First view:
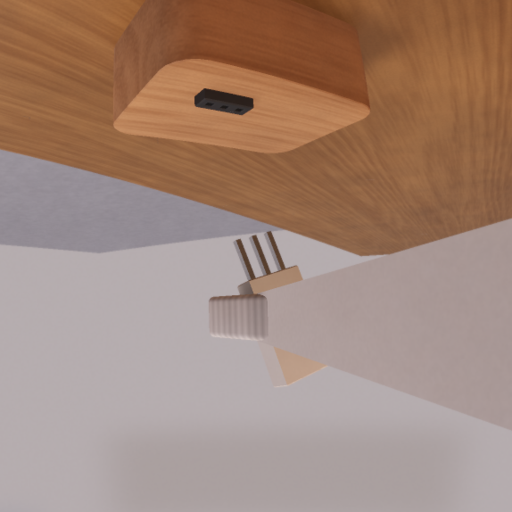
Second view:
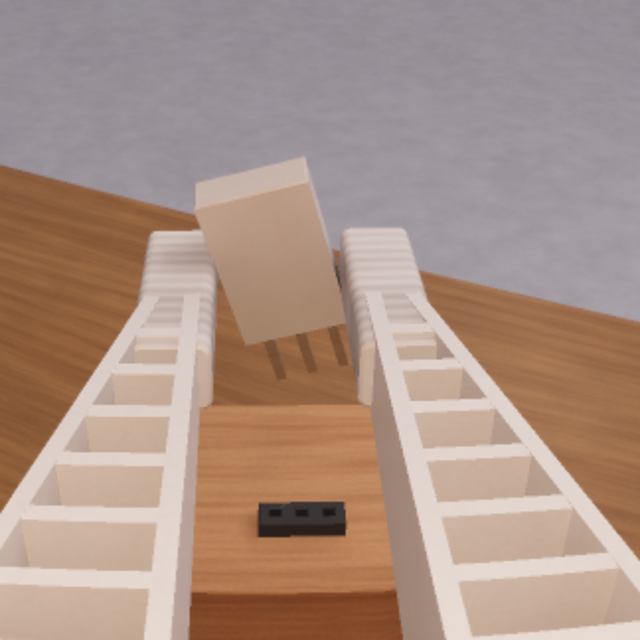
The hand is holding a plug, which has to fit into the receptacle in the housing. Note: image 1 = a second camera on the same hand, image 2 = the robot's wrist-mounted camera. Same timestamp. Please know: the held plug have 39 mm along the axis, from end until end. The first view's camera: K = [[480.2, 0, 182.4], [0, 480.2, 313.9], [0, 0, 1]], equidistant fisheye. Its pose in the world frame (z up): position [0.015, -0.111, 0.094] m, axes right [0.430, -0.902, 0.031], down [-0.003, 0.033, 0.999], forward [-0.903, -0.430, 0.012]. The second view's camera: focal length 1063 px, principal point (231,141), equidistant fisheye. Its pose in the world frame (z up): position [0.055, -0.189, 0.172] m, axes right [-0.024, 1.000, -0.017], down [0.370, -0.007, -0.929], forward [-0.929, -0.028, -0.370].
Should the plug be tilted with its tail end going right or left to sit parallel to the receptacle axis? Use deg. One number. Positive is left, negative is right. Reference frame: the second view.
-14
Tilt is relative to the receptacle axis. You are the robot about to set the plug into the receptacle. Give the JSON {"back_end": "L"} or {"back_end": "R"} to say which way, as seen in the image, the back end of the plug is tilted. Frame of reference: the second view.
{"back_end": "L"}
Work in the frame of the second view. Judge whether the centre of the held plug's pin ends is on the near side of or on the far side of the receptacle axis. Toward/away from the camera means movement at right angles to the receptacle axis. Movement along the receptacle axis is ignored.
Near side
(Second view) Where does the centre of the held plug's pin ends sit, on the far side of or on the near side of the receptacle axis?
Near side
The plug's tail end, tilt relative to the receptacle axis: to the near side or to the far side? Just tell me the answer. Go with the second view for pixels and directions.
Near side
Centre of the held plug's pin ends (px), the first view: (252,236)
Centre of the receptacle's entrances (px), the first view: (224,107)
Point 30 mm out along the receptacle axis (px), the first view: (229,204)
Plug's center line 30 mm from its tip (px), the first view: (293,344)
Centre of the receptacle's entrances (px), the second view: (301,511)
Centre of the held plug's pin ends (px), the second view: (312,369)
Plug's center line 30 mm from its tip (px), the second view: (265,228)
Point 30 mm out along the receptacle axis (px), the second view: (305,384)
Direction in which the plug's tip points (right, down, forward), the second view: [0.27, 0.80, 0.53]
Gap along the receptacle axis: 41.0 mm
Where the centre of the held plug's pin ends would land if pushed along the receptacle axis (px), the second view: (307,552)
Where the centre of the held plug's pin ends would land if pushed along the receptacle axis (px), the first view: (243,92)
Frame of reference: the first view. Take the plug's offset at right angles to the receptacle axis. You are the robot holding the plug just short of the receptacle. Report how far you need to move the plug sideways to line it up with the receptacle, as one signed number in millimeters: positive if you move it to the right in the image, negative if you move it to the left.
-5.8 mm
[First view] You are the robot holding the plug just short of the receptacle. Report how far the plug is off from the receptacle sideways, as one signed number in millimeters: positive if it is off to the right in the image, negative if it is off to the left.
+5.8 mm
